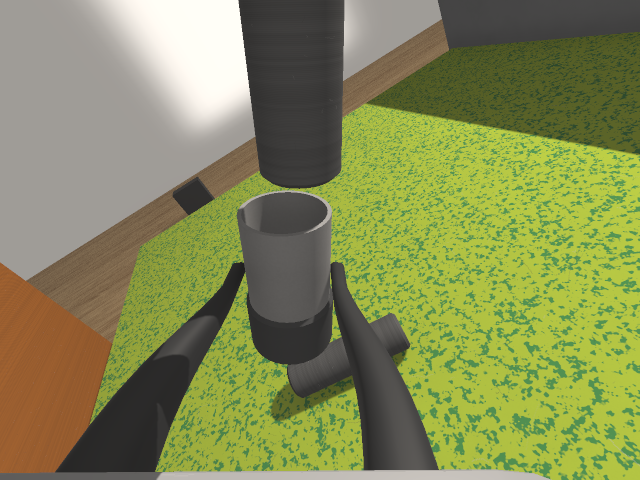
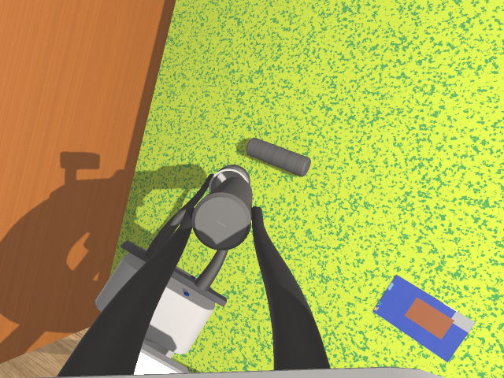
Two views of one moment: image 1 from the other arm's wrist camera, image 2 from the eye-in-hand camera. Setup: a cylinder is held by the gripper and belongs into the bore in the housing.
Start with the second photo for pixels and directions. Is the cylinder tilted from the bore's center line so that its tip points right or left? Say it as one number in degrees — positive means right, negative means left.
1.4
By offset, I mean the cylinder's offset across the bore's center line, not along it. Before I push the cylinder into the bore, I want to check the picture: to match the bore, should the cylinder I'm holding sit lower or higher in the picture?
higher
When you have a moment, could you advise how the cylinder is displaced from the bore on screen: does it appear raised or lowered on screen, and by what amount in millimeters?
Lowered, 2 mm
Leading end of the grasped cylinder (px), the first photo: (301, 173)
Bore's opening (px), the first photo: (284, 210)
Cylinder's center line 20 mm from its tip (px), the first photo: (297, 114)
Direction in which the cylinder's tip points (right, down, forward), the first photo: [0.02, 0.82, 0.57]
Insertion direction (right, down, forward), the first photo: [0.00, 0.83, 0.55]
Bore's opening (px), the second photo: (228, 189)
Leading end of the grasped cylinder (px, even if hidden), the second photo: (235, 194)
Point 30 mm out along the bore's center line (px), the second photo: (226, 194)
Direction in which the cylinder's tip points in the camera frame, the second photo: [0.01, -0.13, 0.99]
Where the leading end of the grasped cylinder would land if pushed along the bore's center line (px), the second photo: (236, 191)
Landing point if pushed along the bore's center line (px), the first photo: (302, 209)
